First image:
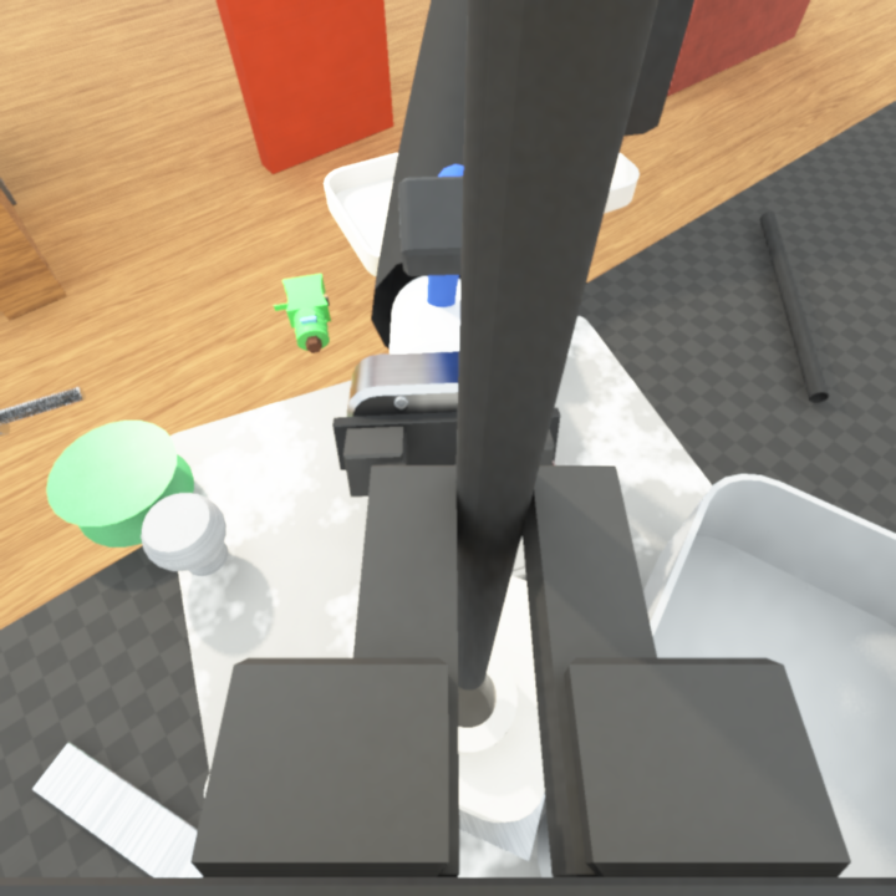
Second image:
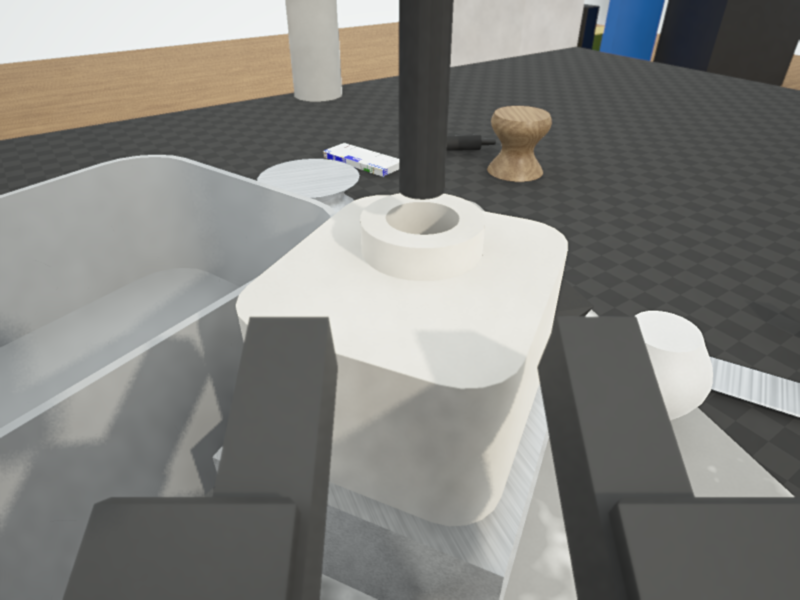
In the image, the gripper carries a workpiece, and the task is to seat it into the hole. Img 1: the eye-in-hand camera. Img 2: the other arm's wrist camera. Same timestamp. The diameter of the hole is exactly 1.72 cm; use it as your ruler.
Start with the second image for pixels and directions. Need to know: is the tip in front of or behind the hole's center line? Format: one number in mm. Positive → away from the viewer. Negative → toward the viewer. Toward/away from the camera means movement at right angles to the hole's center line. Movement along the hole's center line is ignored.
-4.7
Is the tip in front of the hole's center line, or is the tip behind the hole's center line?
In front
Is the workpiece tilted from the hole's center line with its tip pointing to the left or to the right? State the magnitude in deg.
0.0°
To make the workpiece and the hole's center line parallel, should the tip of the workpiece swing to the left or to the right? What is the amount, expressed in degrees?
0.0°
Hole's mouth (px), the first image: [467, 695]
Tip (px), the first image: [468, 671]
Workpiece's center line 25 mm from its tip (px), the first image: [471, 648]
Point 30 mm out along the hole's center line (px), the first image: [470, 672]
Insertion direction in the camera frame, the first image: [0.00, 0.55, 0.84]
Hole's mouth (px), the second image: [422, 217]
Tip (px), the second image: [421, 190]
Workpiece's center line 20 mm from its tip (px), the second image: [423, 94]
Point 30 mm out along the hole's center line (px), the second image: [426, 81]
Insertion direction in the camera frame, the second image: [0.00, 0.82, 0.57]
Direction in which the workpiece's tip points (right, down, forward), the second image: [0.00, 0.82, 0.57]
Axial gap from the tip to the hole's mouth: 8.8 mm
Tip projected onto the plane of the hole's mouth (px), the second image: [420, 226]
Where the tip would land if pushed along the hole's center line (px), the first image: [467, 678]
